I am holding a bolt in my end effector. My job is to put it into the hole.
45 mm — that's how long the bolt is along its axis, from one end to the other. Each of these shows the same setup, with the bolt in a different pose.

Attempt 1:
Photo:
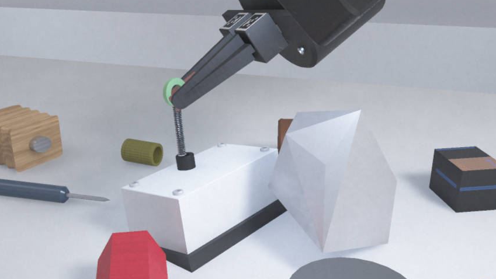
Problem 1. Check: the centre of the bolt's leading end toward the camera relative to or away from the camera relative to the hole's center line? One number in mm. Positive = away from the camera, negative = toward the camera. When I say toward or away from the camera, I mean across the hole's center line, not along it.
-4.1
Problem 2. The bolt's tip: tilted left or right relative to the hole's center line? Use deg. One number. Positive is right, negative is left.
-2.8
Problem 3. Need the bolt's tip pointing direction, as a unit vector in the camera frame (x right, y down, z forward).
[0.09, 0.96, 0.27]

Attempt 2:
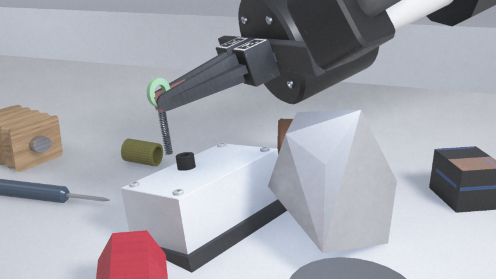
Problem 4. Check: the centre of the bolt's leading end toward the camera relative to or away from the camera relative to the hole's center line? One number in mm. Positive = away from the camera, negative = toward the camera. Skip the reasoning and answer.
-1.7
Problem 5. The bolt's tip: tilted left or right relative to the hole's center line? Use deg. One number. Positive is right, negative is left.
0.0
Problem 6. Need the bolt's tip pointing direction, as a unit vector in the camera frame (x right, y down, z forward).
[0.14, 0.95, 0.29]

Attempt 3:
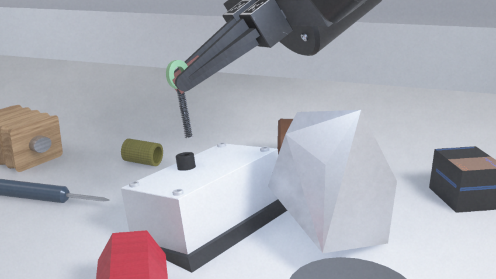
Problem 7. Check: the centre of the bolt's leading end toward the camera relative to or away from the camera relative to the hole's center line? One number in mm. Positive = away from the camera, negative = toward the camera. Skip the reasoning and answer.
-1.7
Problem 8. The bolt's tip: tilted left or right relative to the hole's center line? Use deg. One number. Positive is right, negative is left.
1.0
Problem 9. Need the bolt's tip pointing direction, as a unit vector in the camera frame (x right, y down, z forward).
[0.16, 0.96, 0.23]

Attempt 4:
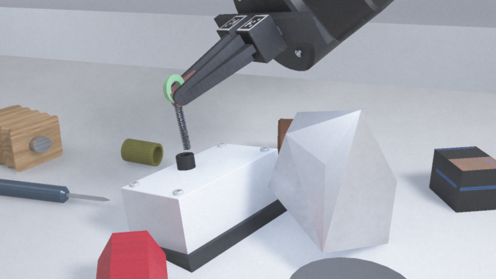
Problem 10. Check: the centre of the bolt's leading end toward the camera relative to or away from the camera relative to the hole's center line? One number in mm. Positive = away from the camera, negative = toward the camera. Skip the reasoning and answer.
0.6
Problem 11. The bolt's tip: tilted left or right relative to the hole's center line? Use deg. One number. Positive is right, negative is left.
3.1
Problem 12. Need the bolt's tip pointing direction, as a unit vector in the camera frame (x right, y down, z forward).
[0.19, 0.93, 0.31]

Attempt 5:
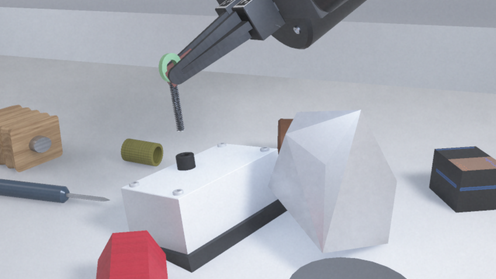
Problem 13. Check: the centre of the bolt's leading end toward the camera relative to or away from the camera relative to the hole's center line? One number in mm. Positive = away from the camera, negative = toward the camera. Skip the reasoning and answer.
0.0
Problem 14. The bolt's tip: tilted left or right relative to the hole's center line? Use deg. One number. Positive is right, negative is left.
0.0
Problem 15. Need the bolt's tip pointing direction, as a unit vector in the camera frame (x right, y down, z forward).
[0.14, 0.95, 0.29]
